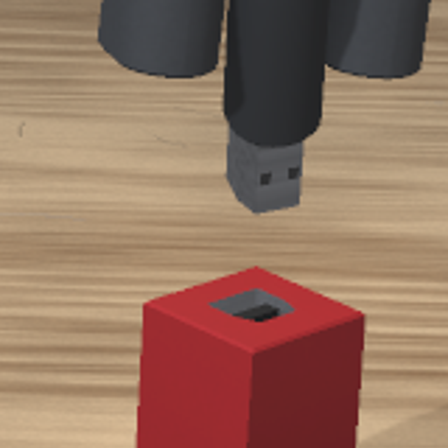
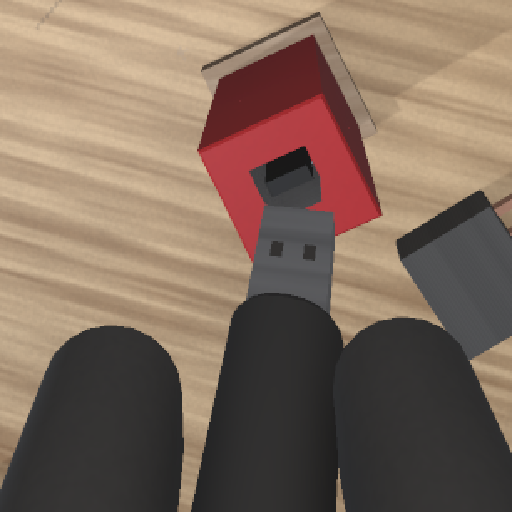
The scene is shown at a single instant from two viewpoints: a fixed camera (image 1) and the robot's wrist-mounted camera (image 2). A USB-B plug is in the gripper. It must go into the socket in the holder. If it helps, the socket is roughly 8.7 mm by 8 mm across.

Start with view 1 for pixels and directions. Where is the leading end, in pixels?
[267, 191]
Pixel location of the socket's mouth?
[254, 306]
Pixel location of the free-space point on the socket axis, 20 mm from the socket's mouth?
[264, 151]
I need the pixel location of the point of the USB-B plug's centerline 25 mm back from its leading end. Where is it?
[277, 31]
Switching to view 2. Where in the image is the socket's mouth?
[289, 184]
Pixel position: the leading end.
[300, 230]
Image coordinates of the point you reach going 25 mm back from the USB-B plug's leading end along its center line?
[267, 489]
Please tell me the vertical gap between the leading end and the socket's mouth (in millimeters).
14.1 mm
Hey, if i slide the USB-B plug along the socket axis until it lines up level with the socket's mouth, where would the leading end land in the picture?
[298, 172]
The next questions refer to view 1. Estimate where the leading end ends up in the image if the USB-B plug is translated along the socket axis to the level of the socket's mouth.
[260, 300]
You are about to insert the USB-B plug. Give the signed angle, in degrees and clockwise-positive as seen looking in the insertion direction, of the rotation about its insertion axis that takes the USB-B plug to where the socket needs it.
-25°
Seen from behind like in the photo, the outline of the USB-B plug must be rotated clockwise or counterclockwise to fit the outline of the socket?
counterclockwise
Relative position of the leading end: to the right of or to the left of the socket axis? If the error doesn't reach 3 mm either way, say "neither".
neither
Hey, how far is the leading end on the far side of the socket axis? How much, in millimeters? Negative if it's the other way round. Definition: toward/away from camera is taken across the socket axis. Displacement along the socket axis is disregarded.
+1.9
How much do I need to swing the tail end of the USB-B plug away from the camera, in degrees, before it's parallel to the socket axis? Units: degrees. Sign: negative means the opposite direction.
+21
